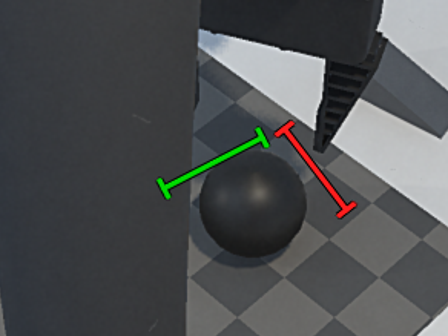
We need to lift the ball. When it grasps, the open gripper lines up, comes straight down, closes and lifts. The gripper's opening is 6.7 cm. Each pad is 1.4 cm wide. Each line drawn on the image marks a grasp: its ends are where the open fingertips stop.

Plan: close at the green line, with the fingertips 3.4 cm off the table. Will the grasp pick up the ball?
No
